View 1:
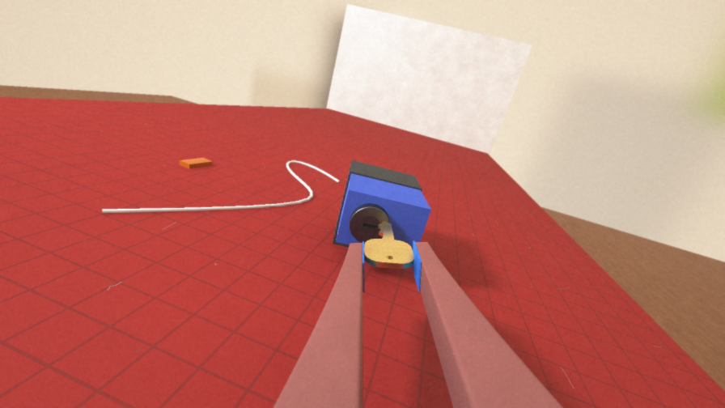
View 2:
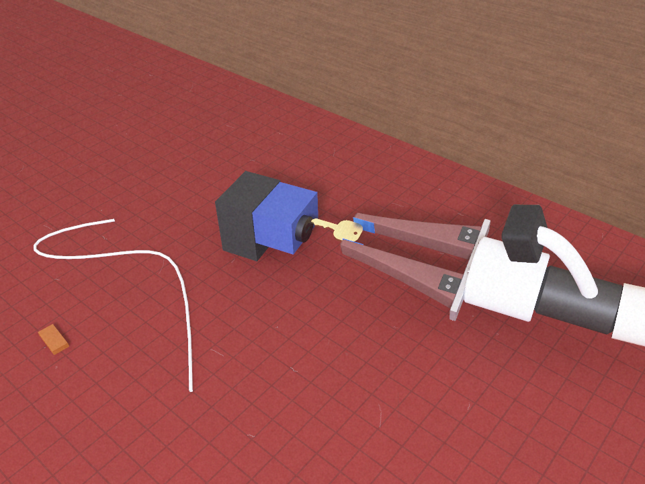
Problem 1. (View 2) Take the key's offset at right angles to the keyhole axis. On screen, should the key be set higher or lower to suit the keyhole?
lower

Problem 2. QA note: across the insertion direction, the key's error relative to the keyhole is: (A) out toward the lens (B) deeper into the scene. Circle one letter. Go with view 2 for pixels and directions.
B

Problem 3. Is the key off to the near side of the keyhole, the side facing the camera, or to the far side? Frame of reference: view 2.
far

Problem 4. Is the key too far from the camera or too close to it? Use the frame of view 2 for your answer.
Too far from the camera, by 3.1 mm.

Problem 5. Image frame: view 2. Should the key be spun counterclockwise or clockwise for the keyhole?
Clockwise

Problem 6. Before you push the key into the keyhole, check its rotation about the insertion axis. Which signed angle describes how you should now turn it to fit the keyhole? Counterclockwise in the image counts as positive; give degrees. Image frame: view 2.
-9.5°

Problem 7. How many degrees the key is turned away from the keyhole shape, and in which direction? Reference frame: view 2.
9.5° counterclockwise
